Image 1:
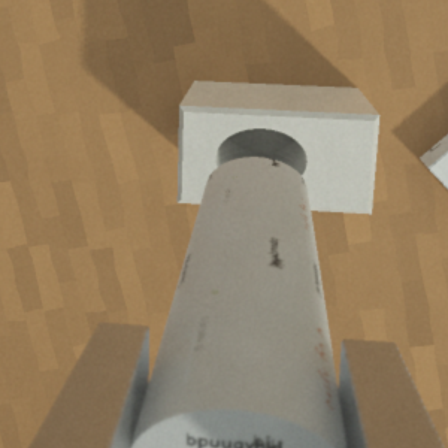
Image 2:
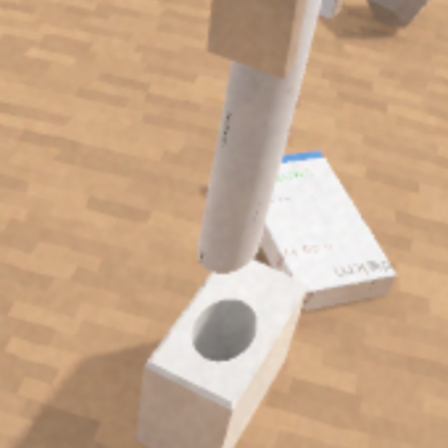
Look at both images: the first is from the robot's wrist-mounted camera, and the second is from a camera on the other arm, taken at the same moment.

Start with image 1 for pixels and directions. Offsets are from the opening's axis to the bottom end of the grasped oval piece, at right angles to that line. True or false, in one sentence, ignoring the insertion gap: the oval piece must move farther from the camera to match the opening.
True, it must move farther from the camera.

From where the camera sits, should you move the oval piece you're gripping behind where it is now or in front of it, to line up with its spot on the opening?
Behind

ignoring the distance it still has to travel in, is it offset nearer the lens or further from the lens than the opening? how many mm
nearer the lens, 4.3 mm

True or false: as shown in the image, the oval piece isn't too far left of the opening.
False

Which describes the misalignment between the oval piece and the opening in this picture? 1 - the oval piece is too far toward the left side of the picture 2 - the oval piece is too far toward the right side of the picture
1

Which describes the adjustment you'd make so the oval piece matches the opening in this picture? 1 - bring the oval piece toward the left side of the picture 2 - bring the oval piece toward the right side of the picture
2
